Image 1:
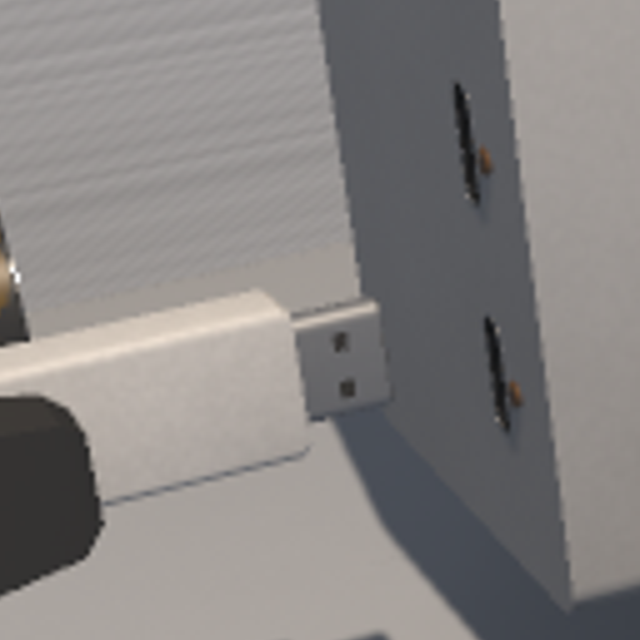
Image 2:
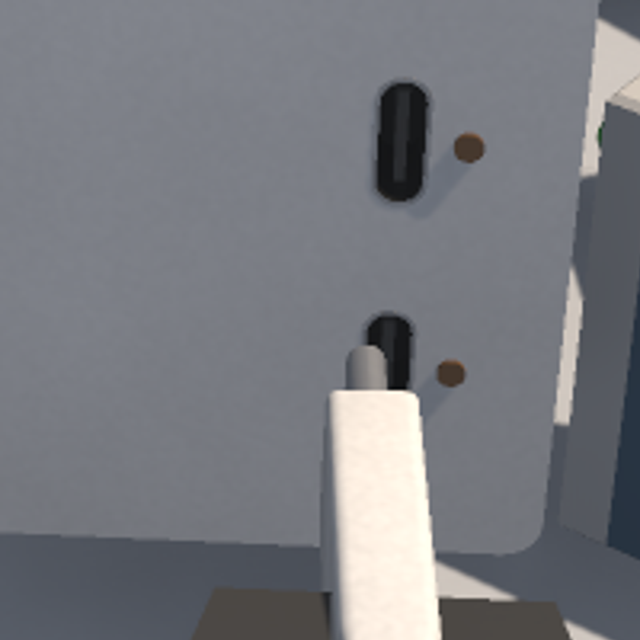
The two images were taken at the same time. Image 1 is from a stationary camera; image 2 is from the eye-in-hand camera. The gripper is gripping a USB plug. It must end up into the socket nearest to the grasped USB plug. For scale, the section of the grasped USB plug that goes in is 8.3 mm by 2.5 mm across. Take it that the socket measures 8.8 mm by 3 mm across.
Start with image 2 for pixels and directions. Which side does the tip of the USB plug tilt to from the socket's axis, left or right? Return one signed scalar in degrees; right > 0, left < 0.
-3
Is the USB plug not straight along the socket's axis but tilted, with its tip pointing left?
yes
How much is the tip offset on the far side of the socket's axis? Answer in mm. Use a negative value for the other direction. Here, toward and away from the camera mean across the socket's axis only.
-3
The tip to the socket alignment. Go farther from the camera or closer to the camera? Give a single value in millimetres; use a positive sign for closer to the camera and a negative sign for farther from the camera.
-3
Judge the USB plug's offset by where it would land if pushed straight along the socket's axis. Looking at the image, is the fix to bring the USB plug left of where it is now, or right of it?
The fix is to bring it right.
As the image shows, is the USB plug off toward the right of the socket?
No
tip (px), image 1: (382, 350)
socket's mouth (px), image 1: (497, 375)
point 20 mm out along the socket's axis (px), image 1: (229, 435)
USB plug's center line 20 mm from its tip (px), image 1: (110, 414)
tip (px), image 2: (363, 395)
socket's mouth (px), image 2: (387, 368)
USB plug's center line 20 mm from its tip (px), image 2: (377, 591)
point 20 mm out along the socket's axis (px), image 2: (385, 553)
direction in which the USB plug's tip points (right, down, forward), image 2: [-0.05, -0.60, 0.80]
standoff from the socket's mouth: 8 mm
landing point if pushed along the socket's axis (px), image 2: (364, 328)
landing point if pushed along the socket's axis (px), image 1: (484, 327)
